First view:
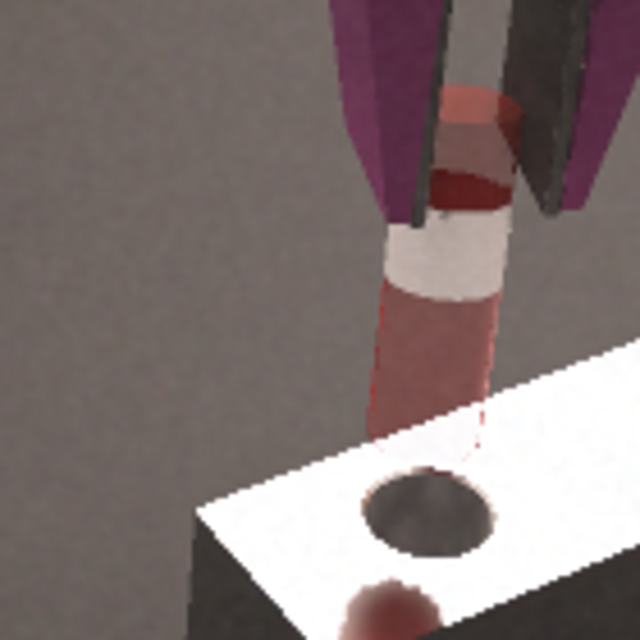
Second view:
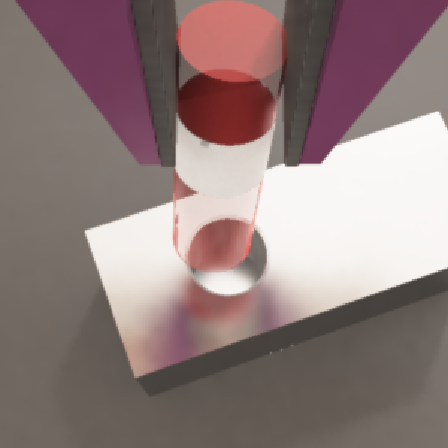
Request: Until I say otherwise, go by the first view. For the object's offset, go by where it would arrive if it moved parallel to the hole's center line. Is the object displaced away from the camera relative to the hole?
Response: No
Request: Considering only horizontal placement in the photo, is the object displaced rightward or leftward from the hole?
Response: It's displaced leftward.
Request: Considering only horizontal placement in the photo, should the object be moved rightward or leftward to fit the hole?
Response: It should be moved rightward.
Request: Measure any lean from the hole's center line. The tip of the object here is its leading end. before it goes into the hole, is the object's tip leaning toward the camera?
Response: yes
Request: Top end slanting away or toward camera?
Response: away
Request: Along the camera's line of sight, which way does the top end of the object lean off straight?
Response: Away from the camera
